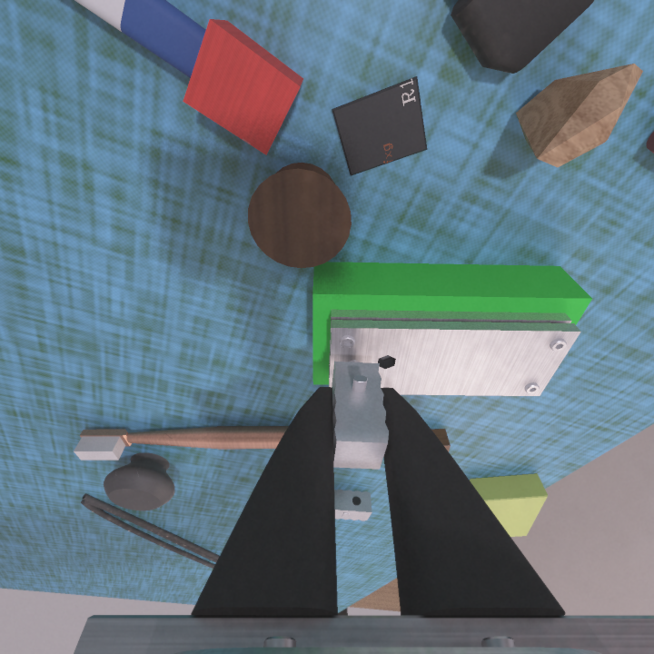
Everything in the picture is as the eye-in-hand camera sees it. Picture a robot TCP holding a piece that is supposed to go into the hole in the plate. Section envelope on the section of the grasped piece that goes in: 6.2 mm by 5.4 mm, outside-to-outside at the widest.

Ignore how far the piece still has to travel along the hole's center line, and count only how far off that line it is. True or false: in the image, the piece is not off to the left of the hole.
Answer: False

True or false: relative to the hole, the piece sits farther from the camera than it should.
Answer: False

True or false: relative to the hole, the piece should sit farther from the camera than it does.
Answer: True

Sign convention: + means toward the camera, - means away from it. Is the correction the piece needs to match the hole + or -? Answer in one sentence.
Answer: The correction is -.
